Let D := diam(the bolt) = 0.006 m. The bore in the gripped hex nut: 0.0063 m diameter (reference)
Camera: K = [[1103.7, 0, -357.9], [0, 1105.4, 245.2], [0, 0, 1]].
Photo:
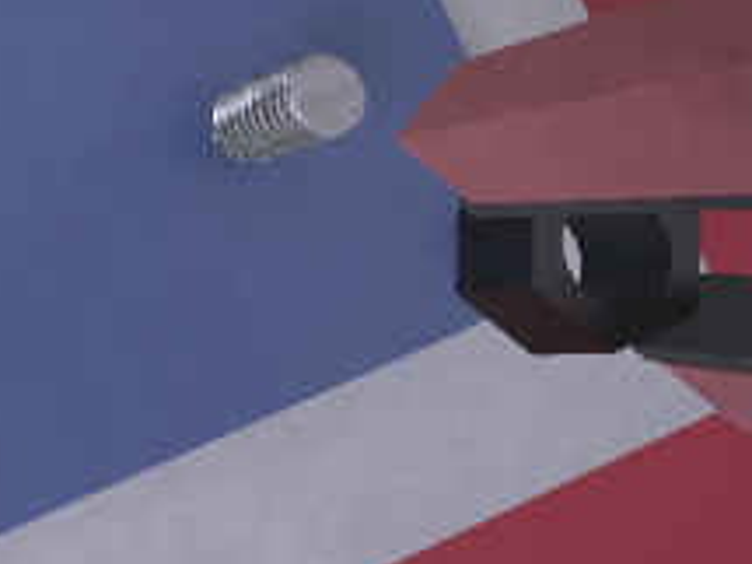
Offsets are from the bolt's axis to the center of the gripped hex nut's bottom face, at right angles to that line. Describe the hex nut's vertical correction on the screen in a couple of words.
Move it up
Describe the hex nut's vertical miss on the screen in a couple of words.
Too far down
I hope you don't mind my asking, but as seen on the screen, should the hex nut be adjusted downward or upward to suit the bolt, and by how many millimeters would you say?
Upward, 12.9 mm
